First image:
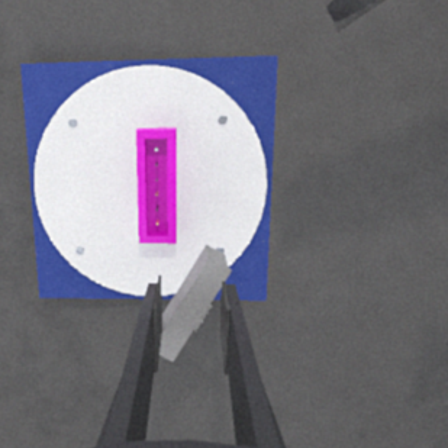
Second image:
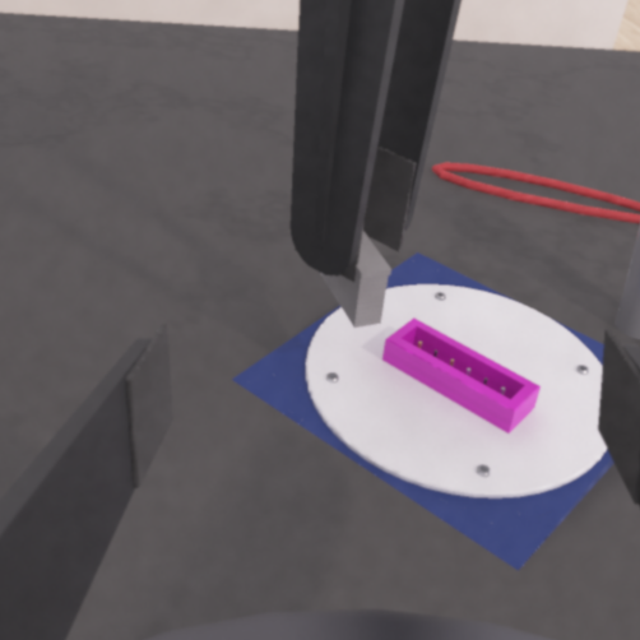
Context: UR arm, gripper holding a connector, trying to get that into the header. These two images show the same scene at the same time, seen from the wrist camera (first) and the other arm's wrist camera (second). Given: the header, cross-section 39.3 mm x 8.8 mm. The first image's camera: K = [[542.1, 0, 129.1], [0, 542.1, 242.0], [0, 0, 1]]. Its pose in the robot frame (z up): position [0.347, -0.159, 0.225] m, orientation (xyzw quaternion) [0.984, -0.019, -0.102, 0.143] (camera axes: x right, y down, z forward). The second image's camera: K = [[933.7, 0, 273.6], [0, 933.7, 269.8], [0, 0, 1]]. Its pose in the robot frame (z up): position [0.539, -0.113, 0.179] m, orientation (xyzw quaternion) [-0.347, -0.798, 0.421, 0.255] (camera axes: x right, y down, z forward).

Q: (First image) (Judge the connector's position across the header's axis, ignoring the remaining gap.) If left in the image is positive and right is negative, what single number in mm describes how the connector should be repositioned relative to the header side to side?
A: +16.5 mm
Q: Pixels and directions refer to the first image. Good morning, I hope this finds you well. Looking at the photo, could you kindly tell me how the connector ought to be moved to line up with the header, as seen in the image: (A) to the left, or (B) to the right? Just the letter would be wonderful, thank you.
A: A
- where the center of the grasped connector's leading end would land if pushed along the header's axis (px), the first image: (189, 277)
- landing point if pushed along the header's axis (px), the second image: (338, 324)
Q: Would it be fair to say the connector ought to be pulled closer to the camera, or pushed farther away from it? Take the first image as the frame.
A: pulled
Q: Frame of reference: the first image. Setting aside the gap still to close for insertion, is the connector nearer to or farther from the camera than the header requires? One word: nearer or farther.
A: farther
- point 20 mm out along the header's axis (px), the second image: (472, 309)
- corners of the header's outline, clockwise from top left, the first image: (144, 138), (167, 138), (167, 236), (146, 236)
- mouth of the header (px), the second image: (461, 361)
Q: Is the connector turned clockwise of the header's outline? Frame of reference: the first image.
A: Yes.
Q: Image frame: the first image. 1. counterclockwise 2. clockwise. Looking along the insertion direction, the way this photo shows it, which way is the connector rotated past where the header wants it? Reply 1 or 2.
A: 2
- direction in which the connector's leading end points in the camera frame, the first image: [0.10, -0.29, 0.95]
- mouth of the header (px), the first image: (156, 188)
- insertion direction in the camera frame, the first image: [0.10, -0.29, 0.95]
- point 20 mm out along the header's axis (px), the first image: (153, 199)
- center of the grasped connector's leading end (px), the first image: (189, 290)
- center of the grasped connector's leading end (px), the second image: (342, 287)
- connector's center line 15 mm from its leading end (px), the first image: (190, 306)
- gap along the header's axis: 14.5 mm
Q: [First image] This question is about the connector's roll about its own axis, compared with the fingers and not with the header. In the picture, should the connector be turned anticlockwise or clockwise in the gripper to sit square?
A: anticlockwise
